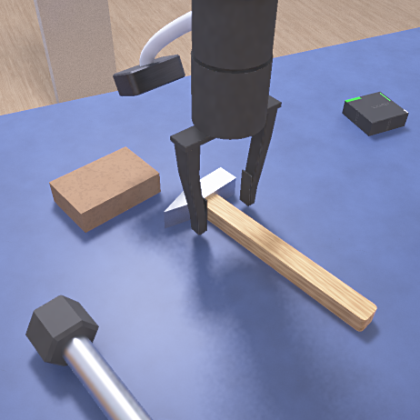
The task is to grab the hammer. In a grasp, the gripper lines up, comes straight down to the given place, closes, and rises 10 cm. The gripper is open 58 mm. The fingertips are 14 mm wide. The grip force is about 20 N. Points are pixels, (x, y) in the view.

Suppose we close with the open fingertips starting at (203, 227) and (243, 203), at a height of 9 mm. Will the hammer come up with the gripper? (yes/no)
yes
